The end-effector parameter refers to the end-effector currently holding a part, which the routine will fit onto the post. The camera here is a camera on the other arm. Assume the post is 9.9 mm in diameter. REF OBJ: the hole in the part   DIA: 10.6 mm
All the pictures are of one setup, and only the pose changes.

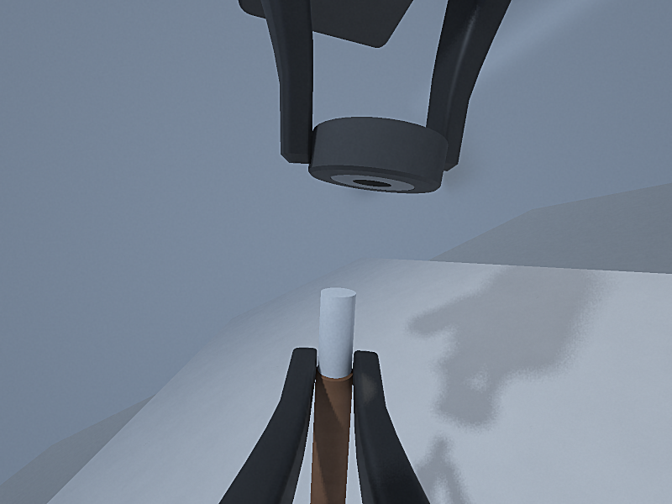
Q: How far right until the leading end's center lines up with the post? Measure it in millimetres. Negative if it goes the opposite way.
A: -7.5

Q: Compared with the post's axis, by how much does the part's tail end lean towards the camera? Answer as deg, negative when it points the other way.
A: 0

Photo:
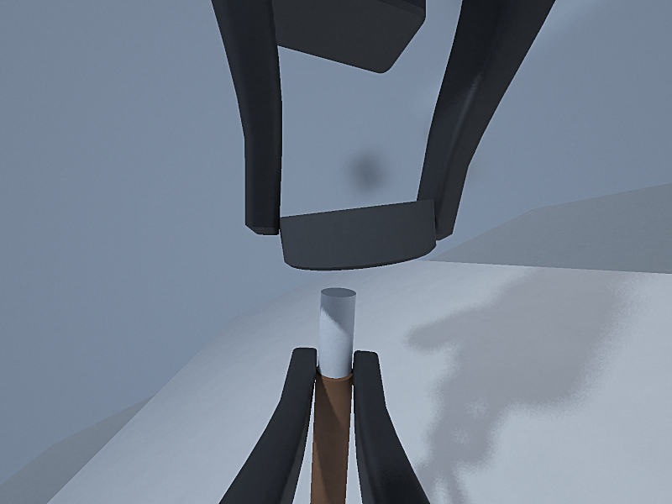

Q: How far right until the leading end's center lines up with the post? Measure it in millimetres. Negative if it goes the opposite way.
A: -4.6

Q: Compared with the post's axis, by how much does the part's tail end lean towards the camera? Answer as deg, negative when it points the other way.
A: 3

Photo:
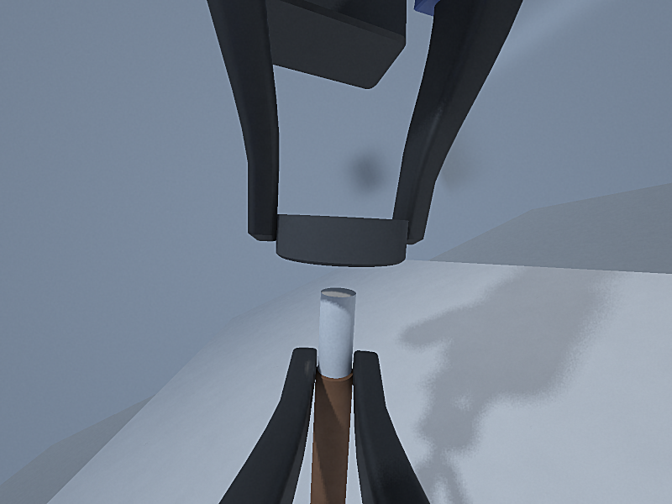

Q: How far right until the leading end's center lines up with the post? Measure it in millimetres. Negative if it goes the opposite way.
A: 0.0

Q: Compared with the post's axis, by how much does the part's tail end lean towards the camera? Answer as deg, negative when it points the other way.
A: 0

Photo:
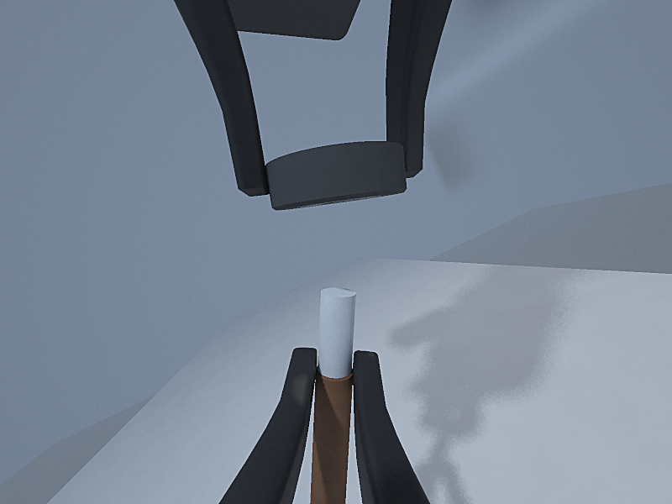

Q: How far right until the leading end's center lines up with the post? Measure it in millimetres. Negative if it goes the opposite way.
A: 1.0

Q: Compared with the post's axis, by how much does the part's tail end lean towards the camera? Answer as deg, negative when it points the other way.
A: 3

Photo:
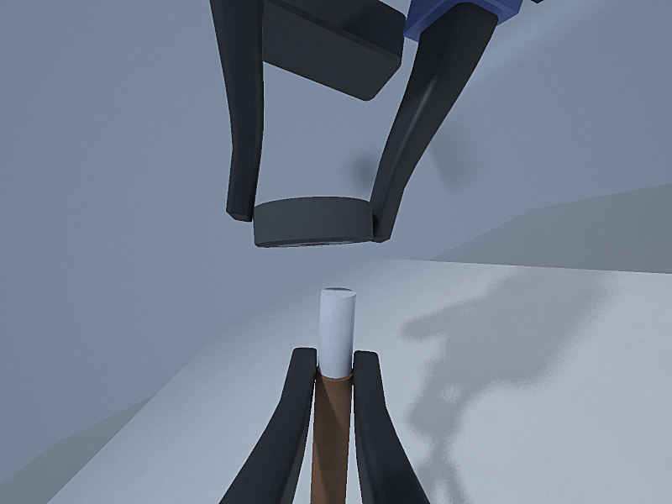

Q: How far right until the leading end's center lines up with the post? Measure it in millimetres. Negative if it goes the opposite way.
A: 7.4

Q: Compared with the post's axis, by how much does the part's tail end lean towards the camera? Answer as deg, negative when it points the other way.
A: -7

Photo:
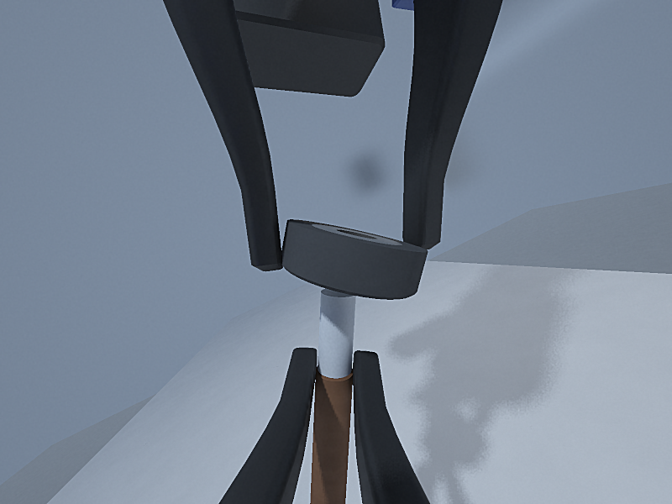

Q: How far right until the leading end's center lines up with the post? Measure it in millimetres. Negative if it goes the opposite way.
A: -2.2

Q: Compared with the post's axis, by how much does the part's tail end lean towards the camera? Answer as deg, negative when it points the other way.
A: 2
